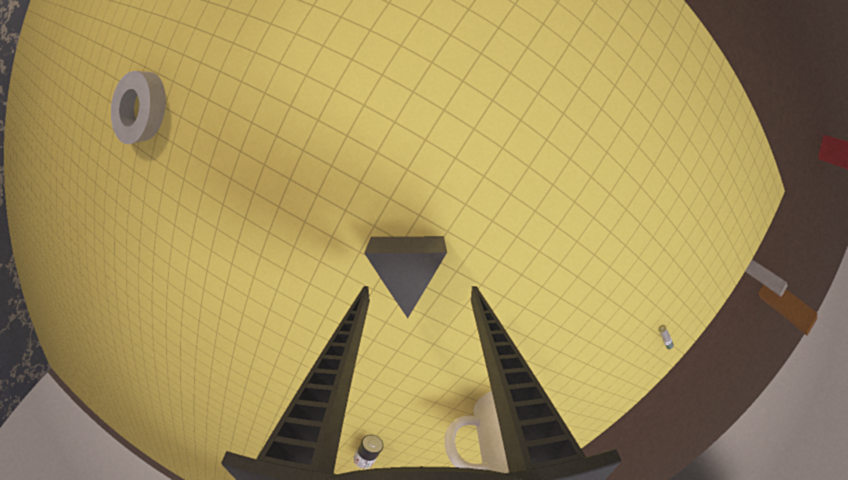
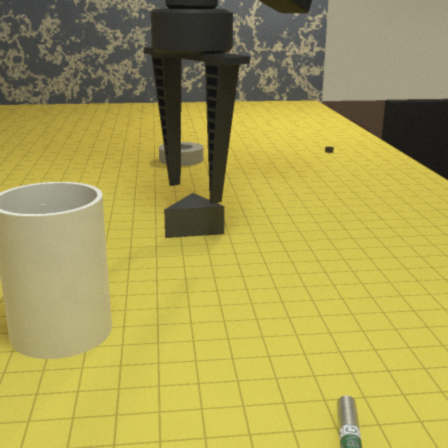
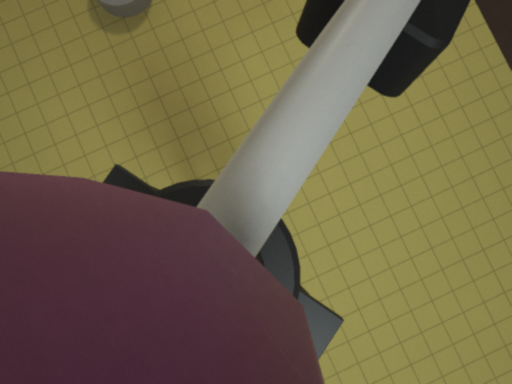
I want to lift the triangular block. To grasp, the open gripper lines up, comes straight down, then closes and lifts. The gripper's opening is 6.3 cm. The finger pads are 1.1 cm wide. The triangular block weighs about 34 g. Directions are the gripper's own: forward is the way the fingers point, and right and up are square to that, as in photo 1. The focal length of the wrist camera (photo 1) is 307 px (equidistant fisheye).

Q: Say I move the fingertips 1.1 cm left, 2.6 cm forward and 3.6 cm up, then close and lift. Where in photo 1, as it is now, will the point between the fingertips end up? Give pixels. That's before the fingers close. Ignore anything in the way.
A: [402, 225]

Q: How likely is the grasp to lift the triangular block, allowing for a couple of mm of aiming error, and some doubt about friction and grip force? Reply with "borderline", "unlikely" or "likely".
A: unlikely
